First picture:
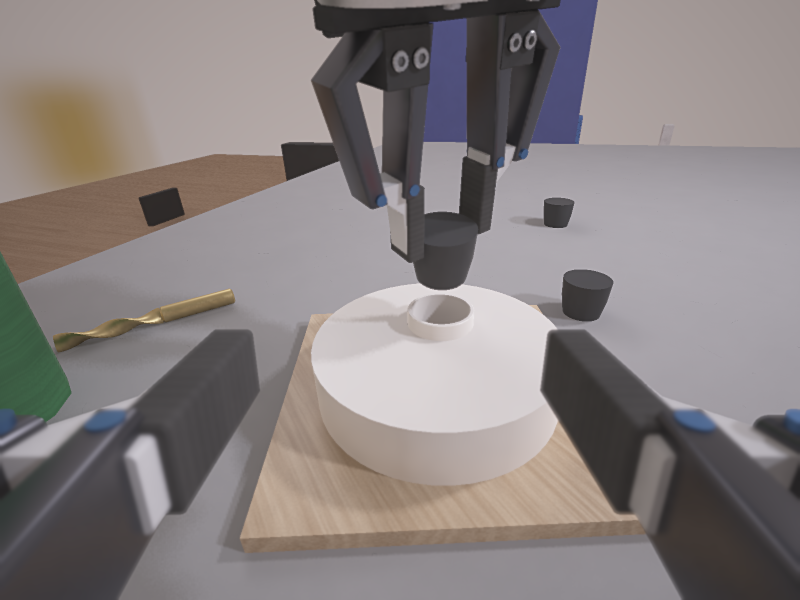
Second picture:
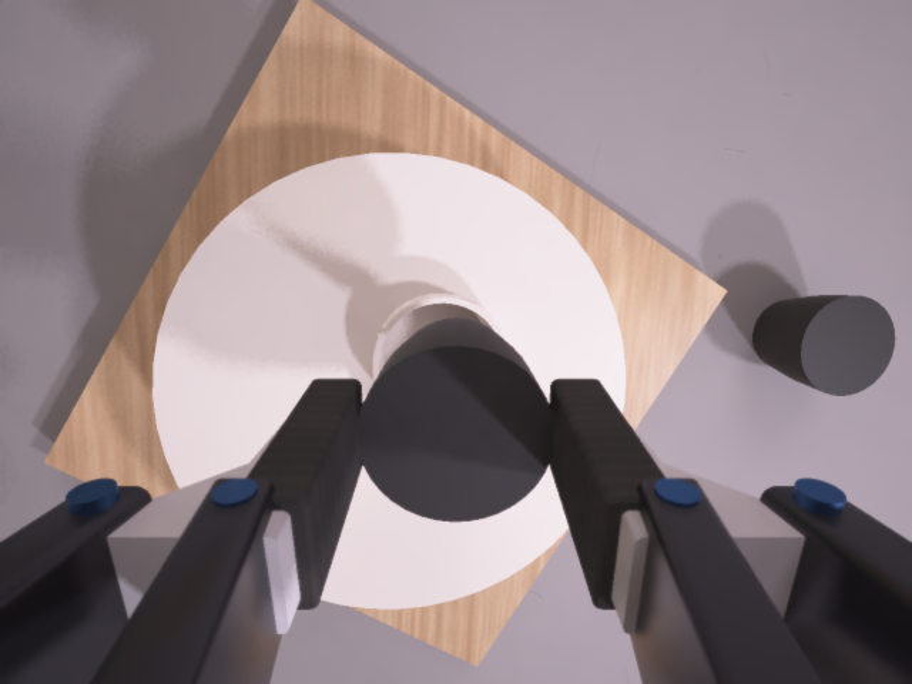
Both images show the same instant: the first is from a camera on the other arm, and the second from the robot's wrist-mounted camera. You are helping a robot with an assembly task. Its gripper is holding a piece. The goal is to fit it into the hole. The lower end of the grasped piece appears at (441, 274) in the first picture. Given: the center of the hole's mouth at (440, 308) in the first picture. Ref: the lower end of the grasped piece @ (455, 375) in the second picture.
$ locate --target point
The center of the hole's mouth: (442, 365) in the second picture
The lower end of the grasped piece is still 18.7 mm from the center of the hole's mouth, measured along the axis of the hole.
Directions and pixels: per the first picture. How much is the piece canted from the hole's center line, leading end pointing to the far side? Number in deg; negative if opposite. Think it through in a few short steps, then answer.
If it were straight, the piece would be seen about 65° from end-on
It's seen about 54° from end-on
Its tail end leans 65 - 54 = 11° to the near side, so its leading end points to the far side
Final answer: +11

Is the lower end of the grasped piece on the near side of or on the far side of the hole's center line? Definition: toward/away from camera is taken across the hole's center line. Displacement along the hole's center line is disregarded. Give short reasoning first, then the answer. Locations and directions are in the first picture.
The first picture: leading end at (441, 274), hole at (440, 308)
The second picture: leading end at (455, 375), hole at (442, 365)
Let g be the gap along the axis, d the offset away from the first picture's camera, and s the offset to the right in the first picture
s ≈ 0.0 mm
In the first picture it looks 17.4 mm out along the axis: 0.87 g + 0.5 d = 17.4
In the second picture it looks 2.0 mm across the axis (right is positive): 0.86 d + 0.51 s = 2.0
Solving: g = 18.7 mm, d = 2.3 mm
Final answer: far side

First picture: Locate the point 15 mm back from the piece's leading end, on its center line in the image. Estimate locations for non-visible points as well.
(442, 250)

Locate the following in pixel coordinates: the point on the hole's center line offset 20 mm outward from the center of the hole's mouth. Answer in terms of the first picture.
(441, 274)

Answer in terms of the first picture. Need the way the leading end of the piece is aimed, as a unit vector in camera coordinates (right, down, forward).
[0.03, 0.77, 0.64]

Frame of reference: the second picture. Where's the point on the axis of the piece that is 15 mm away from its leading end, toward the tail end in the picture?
(455, 405)

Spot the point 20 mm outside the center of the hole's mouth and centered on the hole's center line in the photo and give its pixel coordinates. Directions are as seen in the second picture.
(449, 385)

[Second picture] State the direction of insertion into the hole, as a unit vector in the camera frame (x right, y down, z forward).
[-0.11, -0.16, 0.98]

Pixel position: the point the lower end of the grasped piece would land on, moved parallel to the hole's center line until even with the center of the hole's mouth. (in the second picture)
(448, 358)

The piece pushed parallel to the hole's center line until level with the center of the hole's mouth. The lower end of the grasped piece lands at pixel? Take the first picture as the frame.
(440, 306)
